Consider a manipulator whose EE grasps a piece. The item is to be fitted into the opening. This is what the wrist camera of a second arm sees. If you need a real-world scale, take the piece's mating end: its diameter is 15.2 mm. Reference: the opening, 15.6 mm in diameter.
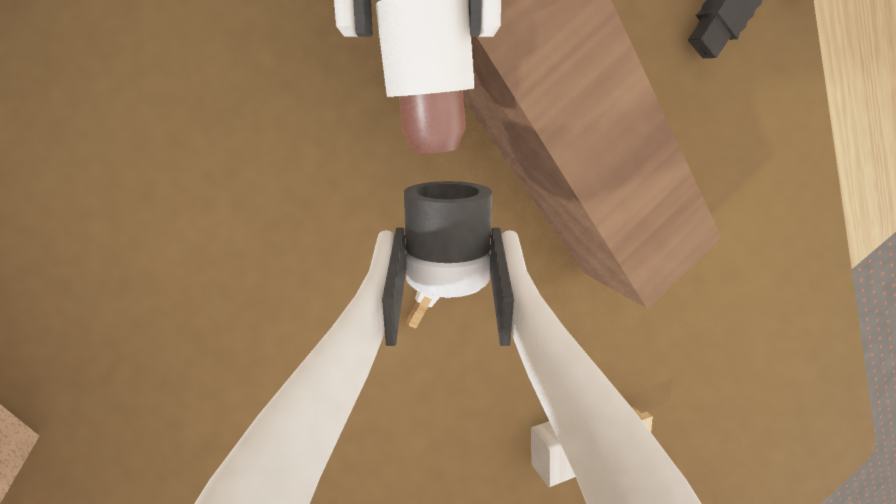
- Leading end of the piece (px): (436, 150)
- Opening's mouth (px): (447, 191)
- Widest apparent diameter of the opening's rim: 64 px
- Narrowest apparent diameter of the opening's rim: 16 px
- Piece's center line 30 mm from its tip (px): (423, 16)
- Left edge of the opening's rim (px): (416, 191)
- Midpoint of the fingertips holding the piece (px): (419, 36)
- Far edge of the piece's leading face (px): (436, 147)
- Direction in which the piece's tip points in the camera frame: [0.09, 0.94, 0.33]
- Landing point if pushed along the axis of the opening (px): (436, 186)

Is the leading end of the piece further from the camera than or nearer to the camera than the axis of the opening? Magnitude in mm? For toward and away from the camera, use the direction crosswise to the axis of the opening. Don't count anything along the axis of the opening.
Further, 4.5 mm

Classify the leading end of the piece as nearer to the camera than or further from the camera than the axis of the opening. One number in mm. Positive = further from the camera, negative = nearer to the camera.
4.5

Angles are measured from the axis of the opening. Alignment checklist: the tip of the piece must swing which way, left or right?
left

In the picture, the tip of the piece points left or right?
right

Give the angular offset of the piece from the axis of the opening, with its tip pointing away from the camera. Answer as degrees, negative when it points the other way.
-1.8
